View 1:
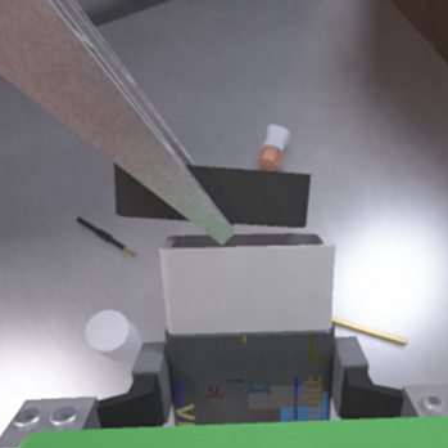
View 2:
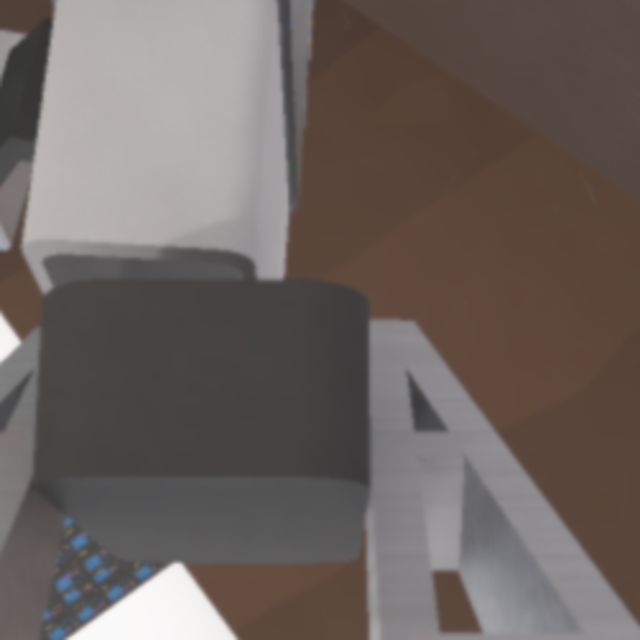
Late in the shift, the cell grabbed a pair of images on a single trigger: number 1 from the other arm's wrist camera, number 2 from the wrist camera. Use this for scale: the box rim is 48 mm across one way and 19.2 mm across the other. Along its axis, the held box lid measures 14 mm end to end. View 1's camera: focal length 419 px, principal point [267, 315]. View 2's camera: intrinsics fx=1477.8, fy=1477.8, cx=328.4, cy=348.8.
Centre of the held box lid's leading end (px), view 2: [225, 367]

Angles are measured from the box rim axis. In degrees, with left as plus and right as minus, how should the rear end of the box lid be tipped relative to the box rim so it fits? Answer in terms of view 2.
+4°

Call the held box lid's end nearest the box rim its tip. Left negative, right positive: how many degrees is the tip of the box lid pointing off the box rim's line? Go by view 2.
-4°
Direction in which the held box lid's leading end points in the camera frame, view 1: [-0.07, 0.95, 0.31]
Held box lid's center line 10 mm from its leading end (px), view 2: [223, 480]
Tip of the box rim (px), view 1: [248, 240]

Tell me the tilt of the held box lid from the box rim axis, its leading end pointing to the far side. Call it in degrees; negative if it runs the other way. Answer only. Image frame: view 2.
-4
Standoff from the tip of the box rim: 5.2 mm

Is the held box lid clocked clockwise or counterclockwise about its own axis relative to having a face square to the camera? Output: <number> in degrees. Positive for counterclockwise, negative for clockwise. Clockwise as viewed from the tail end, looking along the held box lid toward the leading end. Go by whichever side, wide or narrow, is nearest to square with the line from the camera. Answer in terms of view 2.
4
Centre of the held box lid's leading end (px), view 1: [214, 218]
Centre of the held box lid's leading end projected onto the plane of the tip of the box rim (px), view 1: [215, 236]
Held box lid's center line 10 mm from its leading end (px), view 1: [215, 183]
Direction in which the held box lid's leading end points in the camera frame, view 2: [0.00, -0.97, 0.25]
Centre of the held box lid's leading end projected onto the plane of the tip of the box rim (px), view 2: [230, 311]
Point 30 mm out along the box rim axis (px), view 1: [245, 125]

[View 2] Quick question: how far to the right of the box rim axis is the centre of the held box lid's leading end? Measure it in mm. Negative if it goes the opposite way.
5.7

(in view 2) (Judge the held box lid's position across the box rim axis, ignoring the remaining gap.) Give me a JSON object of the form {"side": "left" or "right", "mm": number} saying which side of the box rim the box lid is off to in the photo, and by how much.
{"side": "right", "mm": 5.7}

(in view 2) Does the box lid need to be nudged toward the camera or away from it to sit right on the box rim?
Away from it

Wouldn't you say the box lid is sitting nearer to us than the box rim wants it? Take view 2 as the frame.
Yes
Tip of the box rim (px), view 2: [165, 343]

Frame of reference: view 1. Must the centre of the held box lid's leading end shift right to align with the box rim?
Yes

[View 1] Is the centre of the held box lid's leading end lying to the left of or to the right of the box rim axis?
Left
